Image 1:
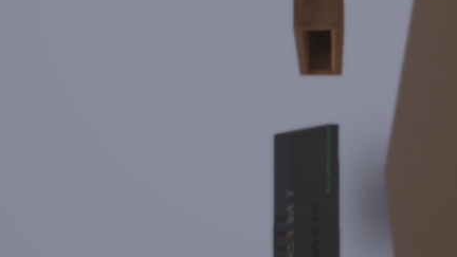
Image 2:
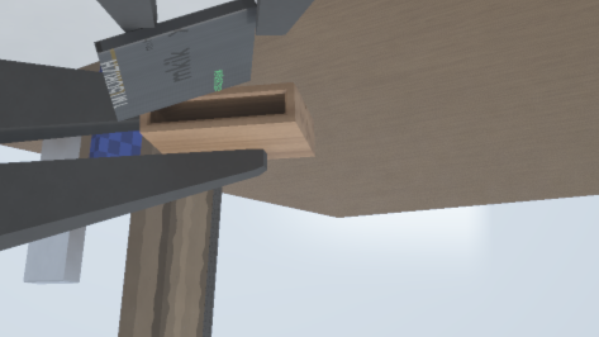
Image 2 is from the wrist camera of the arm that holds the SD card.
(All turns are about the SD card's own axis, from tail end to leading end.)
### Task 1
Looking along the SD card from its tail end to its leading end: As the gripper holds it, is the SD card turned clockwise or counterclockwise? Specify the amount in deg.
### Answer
18° counterclockwise
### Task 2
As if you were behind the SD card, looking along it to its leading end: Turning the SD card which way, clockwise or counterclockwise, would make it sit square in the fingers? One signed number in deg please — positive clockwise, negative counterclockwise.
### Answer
18
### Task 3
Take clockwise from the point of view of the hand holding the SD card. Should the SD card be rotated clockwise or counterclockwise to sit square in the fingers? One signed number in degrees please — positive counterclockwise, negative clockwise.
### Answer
-18
